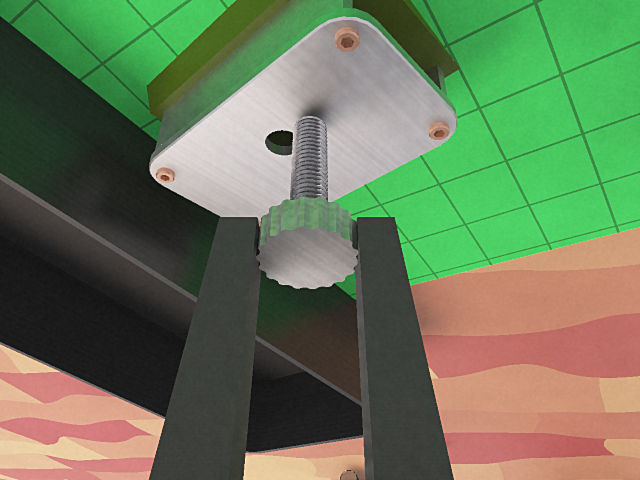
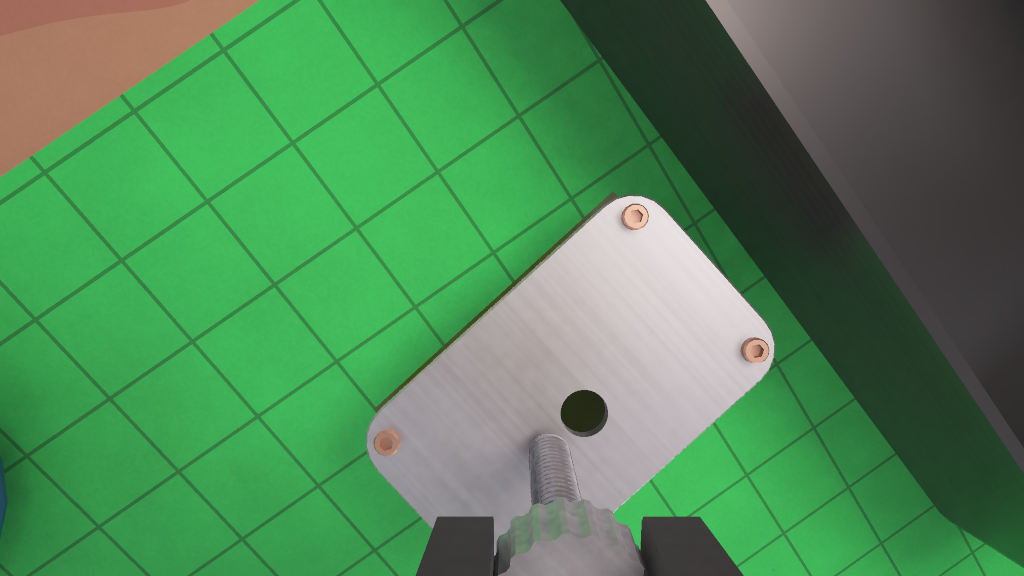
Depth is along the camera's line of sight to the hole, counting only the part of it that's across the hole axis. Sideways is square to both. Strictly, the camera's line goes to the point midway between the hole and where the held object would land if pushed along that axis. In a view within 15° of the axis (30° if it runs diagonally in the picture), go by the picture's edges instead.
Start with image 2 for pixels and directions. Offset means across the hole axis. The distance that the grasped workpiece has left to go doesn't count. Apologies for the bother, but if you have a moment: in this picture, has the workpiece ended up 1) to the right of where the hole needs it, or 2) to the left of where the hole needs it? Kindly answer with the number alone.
2
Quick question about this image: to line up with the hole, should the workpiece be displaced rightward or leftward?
It should be displaced rightward.
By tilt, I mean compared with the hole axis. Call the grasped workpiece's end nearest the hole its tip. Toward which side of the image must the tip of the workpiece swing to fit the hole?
Left
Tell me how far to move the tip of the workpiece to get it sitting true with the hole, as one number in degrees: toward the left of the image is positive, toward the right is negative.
3°
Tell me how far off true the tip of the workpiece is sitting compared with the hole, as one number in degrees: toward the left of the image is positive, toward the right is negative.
-3°
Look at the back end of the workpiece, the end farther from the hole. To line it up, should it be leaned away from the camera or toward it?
Toward it
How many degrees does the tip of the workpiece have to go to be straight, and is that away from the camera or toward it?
7°, away from the camera
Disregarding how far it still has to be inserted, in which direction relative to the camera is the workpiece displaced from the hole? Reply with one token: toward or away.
away
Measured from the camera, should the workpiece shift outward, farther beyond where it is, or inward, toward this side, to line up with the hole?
Inward
